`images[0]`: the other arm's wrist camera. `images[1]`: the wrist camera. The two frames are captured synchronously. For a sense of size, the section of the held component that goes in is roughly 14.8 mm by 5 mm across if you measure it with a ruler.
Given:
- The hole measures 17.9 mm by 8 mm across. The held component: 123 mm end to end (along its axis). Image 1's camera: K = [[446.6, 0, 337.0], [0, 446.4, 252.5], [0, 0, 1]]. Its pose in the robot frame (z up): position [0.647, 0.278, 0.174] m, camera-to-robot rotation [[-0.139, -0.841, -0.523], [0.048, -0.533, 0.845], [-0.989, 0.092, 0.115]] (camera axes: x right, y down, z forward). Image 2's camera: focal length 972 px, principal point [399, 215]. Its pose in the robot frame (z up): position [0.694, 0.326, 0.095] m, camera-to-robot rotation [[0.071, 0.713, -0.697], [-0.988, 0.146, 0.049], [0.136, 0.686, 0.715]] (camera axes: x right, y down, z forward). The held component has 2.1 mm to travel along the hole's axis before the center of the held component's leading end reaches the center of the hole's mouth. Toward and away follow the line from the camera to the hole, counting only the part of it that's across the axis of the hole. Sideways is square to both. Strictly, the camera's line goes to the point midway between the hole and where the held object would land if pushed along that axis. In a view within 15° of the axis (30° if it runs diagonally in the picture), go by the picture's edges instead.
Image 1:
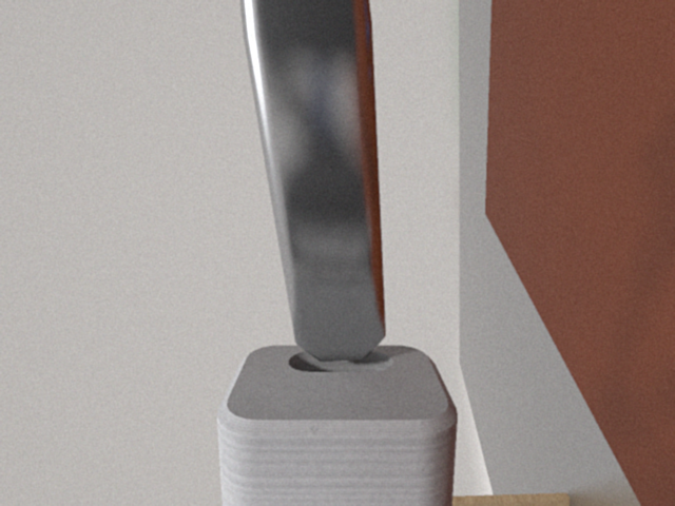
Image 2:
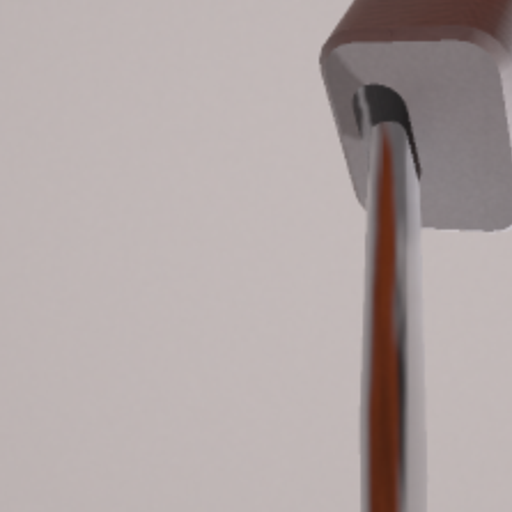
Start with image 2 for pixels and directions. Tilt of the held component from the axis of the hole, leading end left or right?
left
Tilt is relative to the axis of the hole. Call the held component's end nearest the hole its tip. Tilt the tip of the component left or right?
Right
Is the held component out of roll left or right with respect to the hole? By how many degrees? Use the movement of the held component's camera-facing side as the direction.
right, 1 degree
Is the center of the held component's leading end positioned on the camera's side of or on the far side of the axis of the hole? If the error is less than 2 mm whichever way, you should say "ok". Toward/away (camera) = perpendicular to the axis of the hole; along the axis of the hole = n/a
ok
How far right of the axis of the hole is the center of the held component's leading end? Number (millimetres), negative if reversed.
1
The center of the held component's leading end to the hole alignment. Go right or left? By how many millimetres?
left, 1 mm
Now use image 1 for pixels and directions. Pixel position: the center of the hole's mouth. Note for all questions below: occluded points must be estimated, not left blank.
[340, 360]
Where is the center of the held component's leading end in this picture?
[342, 354]
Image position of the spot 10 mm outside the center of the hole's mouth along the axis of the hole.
[340, 305]
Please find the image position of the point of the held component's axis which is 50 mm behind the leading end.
[305, 12]
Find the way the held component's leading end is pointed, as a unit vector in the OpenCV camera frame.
[0.09, 0.88, 0.47]
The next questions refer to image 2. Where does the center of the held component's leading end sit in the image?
[395, 146]
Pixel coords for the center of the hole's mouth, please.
[387, 138]
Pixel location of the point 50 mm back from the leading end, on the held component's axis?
[394, 464]
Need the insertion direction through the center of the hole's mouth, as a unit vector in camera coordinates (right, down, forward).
[0.29, -0.64, 0.71]
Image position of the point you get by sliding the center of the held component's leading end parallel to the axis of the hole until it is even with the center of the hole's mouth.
[399, 137]
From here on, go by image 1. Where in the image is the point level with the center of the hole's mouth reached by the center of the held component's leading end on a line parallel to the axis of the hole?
[342, 366]
